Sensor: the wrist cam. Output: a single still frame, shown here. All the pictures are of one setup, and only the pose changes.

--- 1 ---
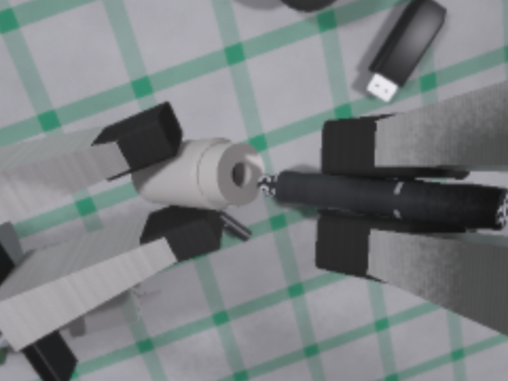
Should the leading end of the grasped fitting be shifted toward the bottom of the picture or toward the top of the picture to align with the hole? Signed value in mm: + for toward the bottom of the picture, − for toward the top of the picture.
-2.2

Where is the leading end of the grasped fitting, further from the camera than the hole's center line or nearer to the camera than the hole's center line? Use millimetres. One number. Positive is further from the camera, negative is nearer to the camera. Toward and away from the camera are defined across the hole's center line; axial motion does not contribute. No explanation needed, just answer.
5.5

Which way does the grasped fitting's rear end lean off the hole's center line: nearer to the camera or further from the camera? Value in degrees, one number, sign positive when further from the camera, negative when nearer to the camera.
9

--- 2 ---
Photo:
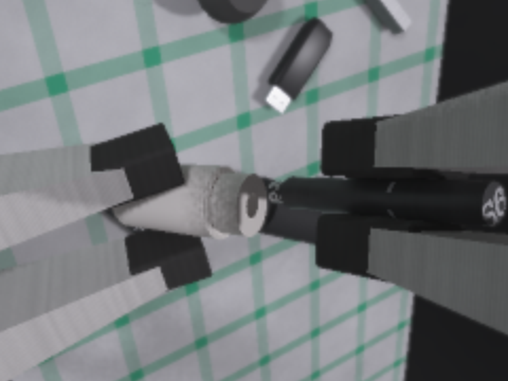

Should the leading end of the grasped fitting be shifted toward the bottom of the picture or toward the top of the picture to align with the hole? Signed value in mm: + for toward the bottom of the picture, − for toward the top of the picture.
3.6

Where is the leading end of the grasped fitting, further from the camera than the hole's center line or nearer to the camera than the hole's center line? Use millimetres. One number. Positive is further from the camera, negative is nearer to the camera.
6.9

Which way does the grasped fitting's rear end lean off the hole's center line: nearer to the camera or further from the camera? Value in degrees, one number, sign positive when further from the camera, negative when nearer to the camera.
-20

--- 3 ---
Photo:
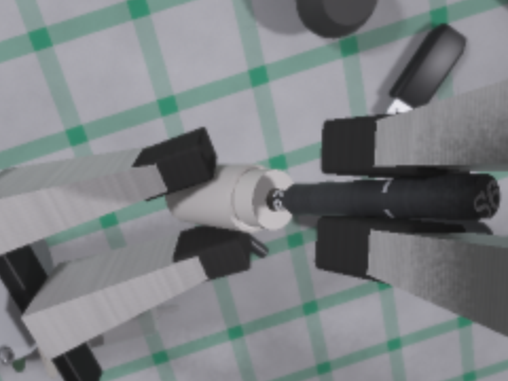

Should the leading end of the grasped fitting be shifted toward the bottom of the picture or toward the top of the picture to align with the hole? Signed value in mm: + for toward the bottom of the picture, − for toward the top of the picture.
0.0

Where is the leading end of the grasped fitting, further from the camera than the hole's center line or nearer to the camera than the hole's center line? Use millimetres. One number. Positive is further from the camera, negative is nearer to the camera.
0.0

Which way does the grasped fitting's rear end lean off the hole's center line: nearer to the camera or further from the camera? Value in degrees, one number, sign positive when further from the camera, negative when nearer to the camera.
-5

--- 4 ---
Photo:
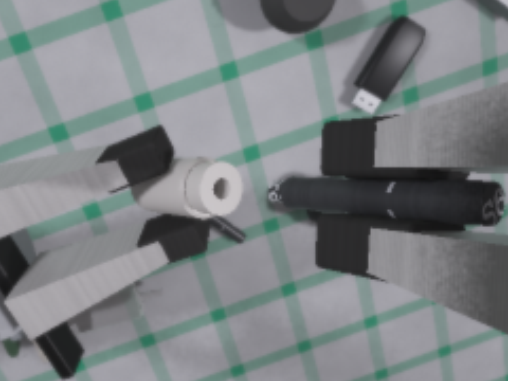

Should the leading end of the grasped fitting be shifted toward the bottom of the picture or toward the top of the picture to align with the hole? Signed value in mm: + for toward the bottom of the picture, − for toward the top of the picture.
0.0

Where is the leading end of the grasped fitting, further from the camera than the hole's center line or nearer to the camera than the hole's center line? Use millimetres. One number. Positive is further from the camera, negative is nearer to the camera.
0.0

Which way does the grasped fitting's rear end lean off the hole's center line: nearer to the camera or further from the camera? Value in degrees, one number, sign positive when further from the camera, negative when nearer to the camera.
0

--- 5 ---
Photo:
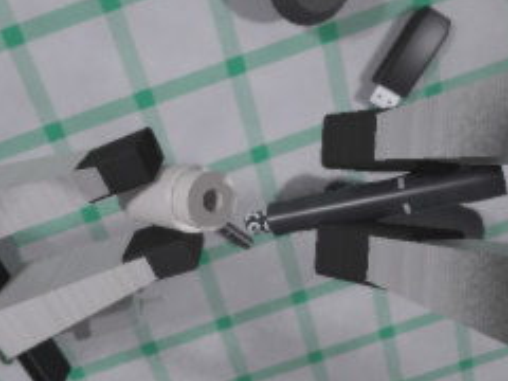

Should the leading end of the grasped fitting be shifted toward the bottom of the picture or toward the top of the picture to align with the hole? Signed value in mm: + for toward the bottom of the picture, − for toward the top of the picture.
-4.1

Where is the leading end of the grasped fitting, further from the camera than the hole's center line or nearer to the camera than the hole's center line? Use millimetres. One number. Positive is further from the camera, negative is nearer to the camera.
2.7

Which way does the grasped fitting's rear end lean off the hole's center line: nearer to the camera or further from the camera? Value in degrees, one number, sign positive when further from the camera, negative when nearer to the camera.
28

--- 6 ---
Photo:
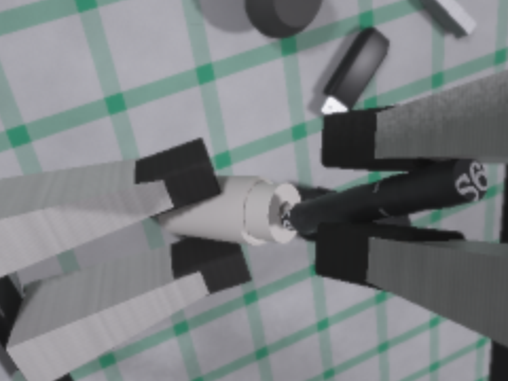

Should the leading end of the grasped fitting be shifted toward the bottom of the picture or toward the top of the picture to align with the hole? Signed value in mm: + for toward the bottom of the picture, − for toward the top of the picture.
-1.7

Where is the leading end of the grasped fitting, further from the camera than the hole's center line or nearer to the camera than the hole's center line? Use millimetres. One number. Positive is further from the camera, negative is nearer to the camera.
0.3

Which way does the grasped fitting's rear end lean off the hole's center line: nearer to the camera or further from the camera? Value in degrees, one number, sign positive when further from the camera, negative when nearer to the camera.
-25

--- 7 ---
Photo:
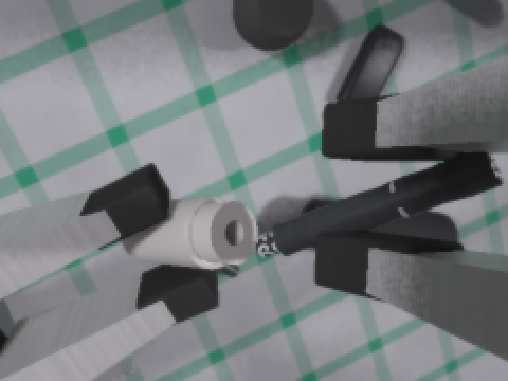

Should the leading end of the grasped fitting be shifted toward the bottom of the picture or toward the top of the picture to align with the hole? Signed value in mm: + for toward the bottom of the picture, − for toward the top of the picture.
-3.0

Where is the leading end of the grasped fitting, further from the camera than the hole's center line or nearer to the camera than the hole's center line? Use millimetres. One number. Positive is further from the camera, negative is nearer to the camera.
4.9

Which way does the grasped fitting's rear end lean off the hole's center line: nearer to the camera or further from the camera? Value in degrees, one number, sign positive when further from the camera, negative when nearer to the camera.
12

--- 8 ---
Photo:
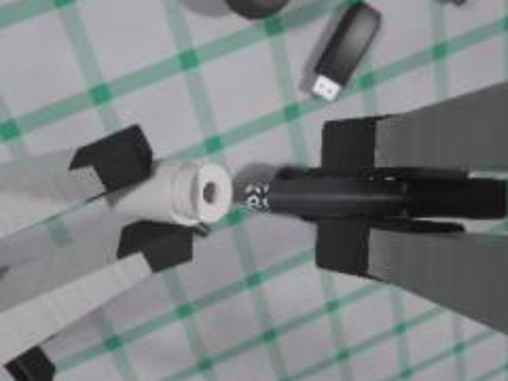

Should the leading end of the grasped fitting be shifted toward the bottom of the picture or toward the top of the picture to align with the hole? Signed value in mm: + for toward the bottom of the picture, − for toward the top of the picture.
-0.2

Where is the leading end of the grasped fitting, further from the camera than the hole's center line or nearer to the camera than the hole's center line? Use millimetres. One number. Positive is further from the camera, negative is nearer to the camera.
-1.6

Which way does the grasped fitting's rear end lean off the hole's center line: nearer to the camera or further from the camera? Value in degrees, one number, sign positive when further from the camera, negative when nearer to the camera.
18
